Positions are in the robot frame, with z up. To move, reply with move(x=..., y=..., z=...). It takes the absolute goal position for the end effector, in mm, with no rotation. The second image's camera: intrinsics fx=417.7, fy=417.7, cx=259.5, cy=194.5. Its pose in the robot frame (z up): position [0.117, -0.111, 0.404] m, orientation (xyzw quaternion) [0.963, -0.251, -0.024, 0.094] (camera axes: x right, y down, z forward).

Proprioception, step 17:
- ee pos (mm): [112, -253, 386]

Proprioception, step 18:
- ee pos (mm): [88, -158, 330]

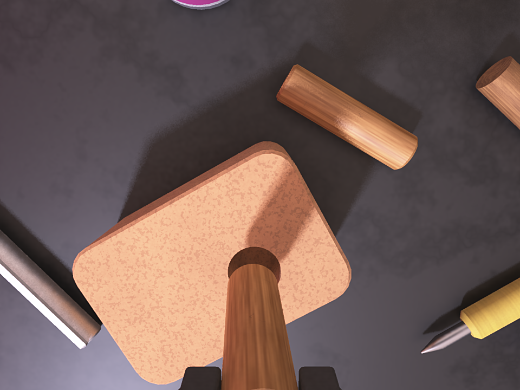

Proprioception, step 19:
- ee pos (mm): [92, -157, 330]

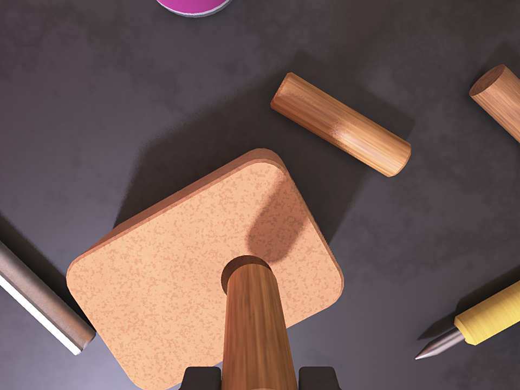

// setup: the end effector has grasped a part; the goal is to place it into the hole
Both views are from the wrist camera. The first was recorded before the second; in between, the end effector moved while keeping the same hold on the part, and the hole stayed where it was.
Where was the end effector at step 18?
[88, -158, 330]
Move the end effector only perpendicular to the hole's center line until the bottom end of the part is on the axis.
move(x=89, y=-159, z=330)
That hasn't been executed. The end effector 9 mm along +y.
move(x=92, y=-148, z=330)
